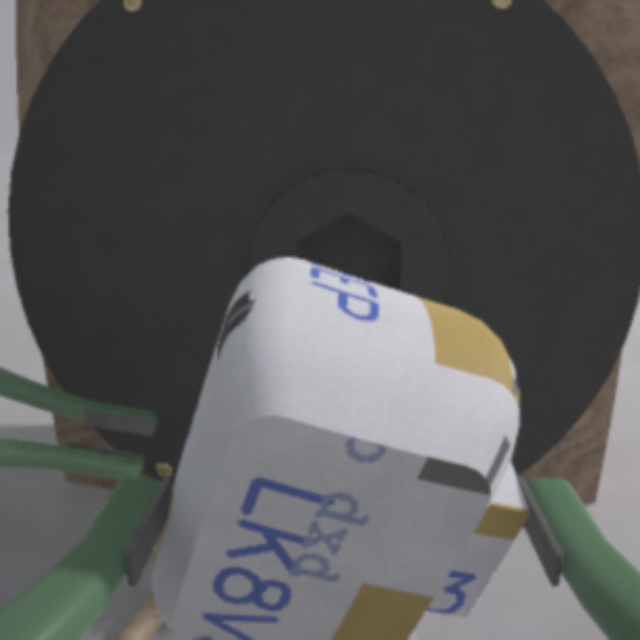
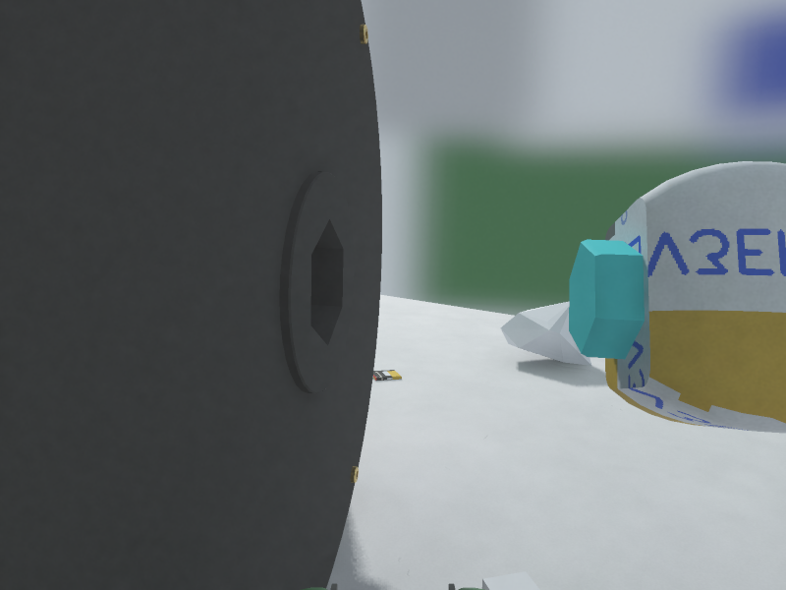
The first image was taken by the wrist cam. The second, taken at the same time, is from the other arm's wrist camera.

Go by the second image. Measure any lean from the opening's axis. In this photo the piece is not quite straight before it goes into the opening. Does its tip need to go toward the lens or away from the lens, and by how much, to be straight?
Away from the lens, 3°

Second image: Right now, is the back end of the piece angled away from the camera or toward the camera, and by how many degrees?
Away from the camera, 3 degrees
